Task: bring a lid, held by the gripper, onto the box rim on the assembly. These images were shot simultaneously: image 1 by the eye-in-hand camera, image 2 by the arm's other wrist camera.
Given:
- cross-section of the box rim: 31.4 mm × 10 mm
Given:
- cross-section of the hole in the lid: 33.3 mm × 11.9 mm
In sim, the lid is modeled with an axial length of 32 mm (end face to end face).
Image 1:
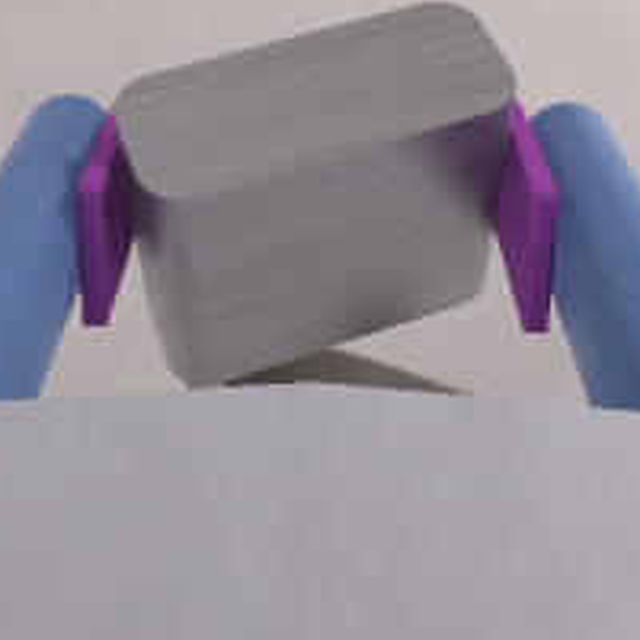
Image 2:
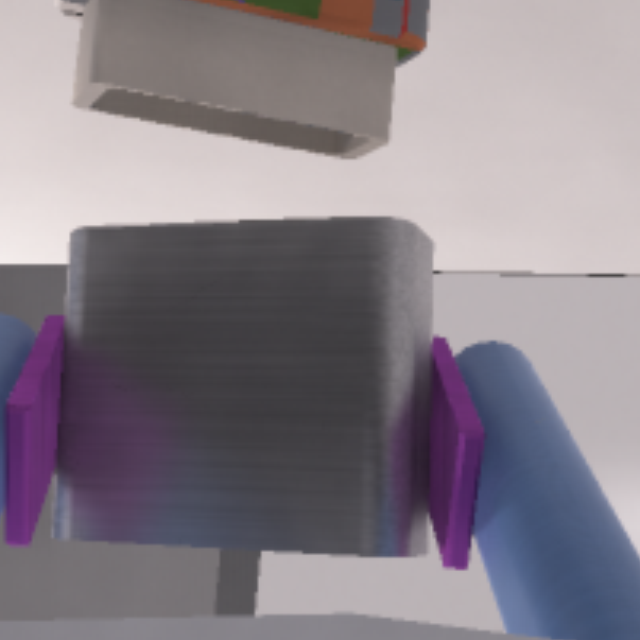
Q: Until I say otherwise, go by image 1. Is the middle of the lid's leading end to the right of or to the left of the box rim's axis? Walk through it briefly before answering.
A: Leading end at x=318, y=286, box rim at x=338, y=387
Gap along the axis ≈ 10.0 mm
Pushed straight on, it lands at x=313, y=336
Its miss has a component of 30.1 px to the left
Scale that way ≈ 8.64 px/mm
Offset = 30.1 / 8.64 = 3.5 mm
Answer: left

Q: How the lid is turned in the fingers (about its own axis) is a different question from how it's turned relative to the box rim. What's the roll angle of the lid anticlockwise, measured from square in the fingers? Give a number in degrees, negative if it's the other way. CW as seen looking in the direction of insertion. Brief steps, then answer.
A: Across its leading end, its midline runs from x=157, y=336 to x=469, y=239
Square in the fingers, that would run from x=152, y=285 to x=484, y=288
So it's rolled about 21° anticlockwise
Answer: 21

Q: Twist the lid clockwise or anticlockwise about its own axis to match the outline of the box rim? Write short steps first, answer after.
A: Across its leading end, its midline runs from x=157, y=336 to x=469, y=239
Matched to the box rim, that would run from x=165, y=241 to x=479, y=334
So it's rolled about 40° anticlockwise
Answer: clockwise

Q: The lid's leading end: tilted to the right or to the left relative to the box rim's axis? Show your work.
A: Leading end at x=318, y=286
30 mm back along its center line: x=317, y=105
If it were straight, that would be at x=334, y=104
The difference has a component of 17.5 px to the left
At about 10.47 px/mm, that's 17.5 / 10.47 = 1.7 mm
Its tail end leans asin(1.7 / 30) = 3° that way, so its leading end points to the right
Answer: right

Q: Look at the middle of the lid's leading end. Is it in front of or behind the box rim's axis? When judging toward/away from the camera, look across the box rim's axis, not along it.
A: behind

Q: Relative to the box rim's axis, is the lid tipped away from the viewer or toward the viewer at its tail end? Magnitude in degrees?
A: 1 degree toward
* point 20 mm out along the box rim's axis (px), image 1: x=351, y=285
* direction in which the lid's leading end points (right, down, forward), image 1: [0.00, 0.70, 0.72]
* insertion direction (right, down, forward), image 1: [-0.05, 0.70, 0.71]
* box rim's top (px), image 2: x=231, y=123
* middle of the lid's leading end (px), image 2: x=249, y=236
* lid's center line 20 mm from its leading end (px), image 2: x=242, y=428
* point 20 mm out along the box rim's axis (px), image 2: x=212, y=320
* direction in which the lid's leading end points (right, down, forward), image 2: [0.04, -0.99, 0.15]
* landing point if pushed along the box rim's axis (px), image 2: x=258, y=143
